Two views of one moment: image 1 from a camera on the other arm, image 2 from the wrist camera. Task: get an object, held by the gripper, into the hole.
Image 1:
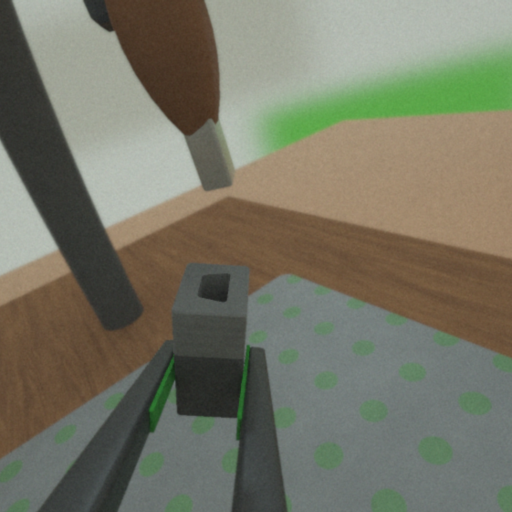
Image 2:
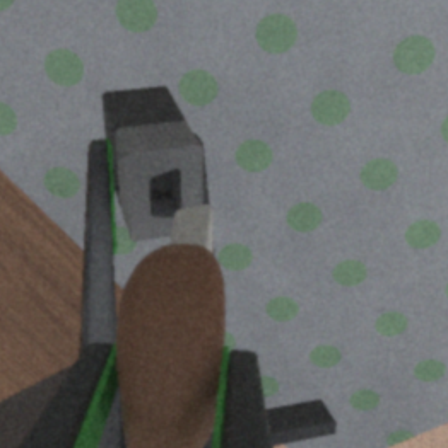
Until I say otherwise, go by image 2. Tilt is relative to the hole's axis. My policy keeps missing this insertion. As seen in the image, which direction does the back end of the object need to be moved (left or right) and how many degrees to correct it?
Right, 18.7 degrees
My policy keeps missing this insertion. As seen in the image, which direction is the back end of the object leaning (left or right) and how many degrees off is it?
Left, 18.7 degrees
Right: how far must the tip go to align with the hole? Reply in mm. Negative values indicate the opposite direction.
-2.7
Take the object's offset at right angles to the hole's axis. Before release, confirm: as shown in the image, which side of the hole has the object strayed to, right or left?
Right
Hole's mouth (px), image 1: x=214, y=286
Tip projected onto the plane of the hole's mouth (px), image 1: x=218, y=273
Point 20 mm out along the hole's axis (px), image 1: x=215, y=218
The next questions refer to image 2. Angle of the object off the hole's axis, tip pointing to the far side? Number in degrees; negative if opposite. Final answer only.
7.7
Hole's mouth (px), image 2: x=165, y=195
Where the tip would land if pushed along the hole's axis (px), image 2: x=166, y=170
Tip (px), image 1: x=220, y=182
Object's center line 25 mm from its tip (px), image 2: x=181, y=306
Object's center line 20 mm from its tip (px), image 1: x=192, y=100
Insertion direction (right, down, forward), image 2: [-0.29, -0.52, 0.80]
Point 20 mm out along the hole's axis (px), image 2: x=185, y=240
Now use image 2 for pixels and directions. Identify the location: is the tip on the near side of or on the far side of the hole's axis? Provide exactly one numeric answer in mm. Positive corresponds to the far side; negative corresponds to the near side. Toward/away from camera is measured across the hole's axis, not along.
-6.8
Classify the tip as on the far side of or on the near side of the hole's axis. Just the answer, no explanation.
Near side
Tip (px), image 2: x=194, y=231
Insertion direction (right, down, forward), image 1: [-0.07, 0.86, 0.50]
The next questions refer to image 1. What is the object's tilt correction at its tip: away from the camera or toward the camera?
The tip needs 2.9° away from the camera.
